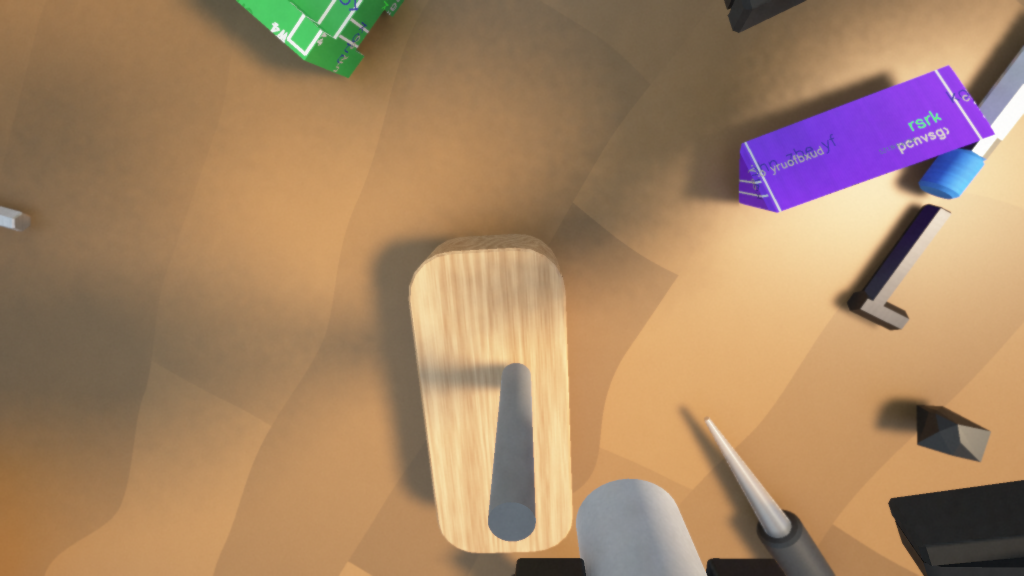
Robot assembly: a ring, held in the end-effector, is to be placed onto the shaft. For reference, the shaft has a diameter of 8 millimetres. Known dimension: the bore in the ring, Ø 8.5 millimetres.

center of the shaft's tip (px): [511, 522]
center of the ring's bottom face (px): [627, 521]
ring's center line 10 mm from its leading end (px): [641, 573]
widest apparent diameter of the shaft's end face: 48 px
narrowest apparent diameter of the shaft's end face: 39 px
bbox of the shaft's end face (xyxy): [487, 502, 535, 541]
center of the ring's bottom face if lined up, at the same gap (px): [511, 523]
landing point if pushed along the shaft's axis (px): [626, 520]
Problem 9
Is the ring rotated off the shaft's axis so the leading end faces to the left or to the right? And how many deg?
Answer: 0°
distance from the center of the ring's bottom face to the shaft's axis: 19.0 mm
